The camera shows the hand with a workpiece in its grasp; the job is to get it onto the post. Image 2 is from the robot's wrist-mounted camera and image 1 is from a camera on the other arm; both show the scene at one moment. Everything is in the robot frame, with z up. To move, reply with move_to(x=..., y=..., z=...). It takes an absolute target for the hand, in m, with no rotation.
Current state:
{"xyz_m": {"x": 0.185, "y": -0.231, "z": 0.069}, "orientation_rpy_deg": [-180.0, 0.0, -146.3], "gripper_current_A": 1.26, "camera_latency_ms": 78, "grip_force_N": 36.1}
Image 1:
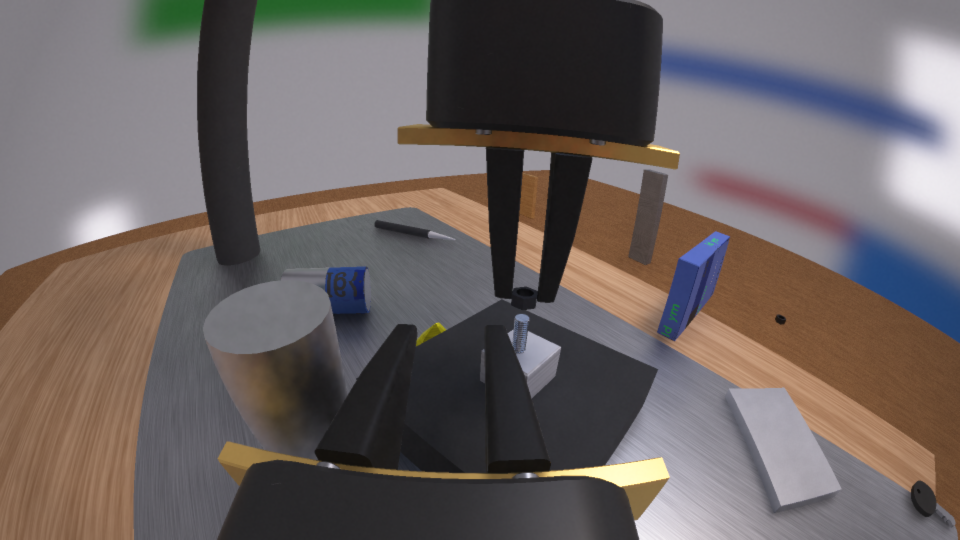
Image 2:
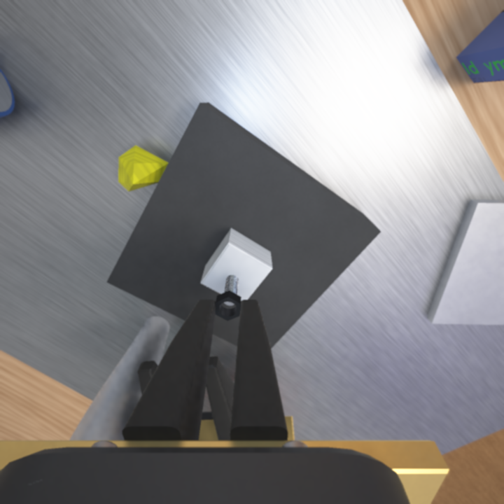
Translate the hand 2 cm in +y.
move_to(x=0.185, y=-0.211, z=0.069)
